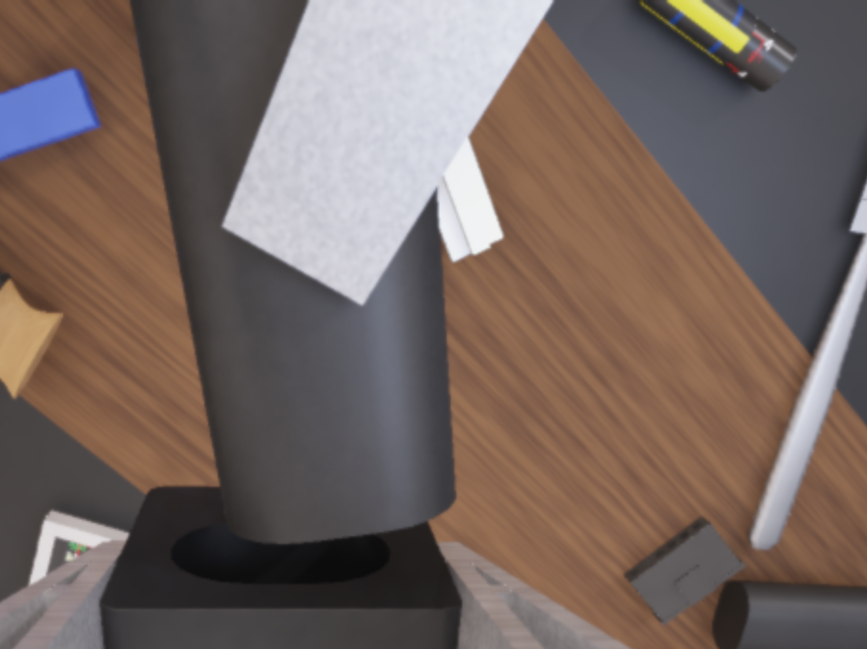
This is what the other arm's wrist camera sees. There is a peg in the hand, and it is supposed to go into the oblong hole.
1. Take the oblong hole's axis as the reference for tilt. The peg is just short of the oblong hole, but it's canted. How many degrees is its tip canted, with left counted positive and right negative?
-8°
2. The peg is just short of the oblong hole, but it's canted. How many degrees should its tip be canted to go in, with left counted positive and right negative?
+8°
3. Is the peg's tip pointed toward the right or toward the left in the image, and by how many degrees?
Toward the right, 8°
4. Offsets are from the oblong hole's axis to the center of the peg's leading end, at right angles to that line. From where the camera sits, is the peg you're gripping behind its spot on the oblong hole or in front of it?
In front
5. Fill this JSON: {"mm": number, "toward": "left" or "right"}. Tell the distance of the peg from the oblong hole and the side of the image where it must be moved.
{"mm": 8.5, "toward": "left"}
